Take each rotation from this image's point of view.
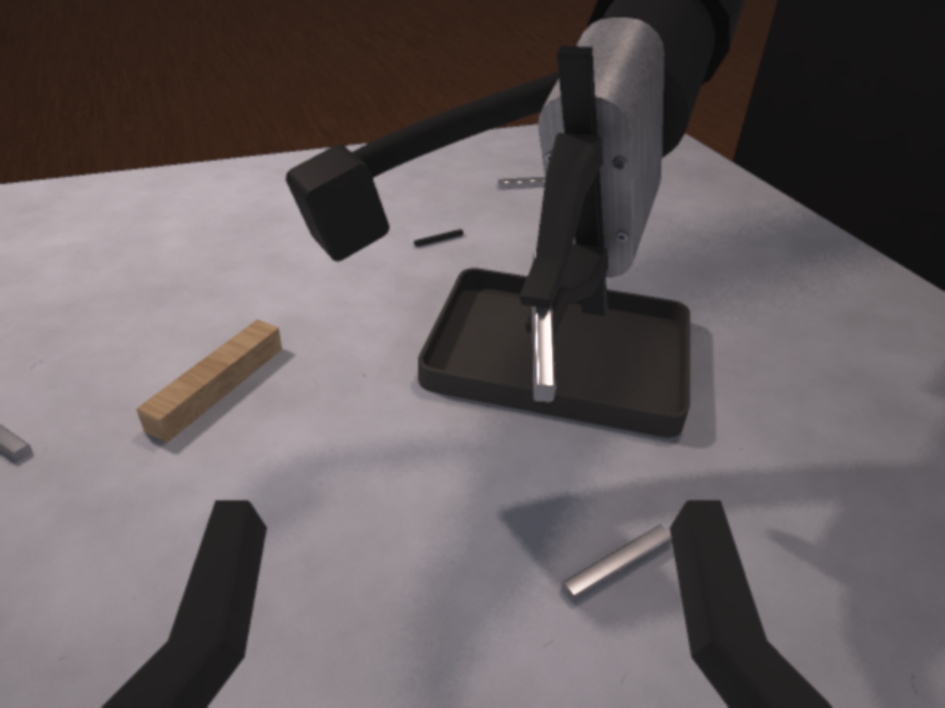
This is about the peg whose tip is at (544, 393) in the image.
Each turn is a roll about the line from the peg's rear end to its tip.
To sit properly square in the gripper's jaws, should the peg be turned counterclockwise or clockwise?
Counterclockwise
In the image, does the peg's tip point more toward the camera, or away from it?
Toward
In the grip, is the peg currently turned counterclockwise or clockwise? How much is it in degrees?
12.5 degrees clockwise
